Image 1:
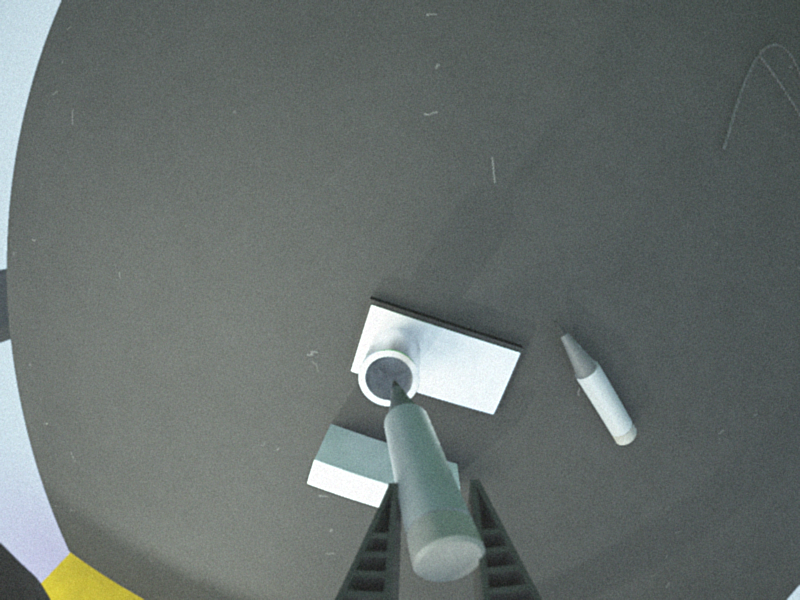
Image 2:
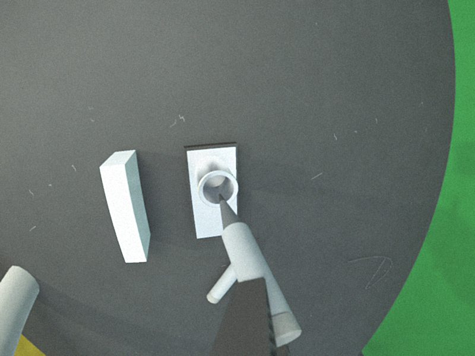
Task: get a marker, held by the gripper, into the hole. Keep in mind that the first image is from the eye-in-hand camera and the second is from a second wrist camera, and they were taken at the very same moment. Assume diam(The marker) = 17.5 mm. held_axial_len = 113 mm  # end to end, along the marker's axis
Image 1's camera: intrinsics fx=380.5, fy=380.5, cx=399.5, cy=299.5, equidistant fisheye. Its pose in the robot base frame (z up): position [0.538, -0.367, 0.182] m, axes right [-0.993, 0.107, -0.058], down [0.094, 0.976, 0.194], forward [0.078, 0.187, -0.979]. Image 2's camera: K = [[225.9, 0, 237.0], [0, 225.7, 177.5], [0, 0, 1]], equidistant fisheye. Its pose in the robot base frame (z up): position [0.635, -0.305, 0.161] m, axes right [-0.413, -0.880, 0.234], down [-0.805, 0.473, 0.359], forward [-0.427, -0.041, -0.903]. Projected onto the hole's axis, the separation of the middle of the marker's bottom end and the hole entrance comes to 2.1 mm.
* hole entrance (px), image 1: [388, 379]
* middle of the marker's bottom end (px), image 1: [394, 382]
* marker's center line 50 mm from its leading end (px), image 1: [409, 434]
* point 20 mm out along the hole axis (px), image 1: [384, 396]
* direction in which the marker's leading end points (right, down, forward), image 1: [-0.13, -0.19, 0.97]
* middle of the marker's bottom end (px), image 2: [219, 194]
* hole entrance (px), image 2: [218, 189]
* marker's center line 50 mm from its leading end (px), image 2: [239, 242]
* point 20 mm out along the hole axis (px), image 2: [223, 202]
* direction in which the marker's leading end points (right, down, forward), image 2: [-0.30, -0.51, 0.81]
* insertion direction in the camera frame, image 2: [-0.23, -0.36, 0.90]
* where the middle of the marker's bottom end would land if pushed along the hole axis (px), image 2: [219, 193]
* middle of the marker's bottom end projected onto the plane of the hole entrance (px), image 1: [394, 380]
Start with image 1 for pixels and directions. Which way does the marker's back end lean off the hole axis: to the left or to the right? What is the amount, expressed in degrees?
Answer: right, 10°
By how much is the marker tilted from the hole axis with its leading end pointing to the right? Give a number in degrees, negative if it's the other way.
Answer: -10
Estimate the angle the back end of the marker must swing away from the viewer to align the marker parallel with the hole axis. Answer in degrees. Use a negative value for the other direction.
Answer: 2
